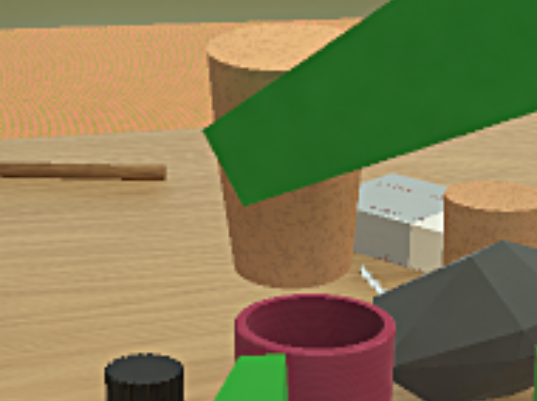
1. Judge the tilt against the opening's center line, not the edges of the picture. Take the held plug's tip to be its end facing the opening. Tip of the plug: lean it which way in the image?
Left

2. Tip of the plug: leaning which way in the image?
Right

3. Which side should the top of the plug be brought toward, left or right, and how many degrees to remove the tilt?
Right, 2°

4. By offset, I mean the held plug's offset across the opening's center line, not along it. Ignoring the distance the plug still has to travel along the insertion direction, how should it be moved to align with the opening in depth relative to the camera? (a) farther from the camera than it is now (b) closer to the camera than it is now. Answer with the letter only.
a

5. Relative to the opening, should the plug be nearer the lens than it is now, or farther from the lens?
Farther

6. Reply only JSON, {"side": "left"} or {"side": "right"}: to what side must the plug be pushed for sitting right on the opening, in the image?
{"side": "right"}

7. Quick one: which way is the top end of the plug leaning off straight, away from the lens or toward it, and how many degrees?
Toward the lens, 6°
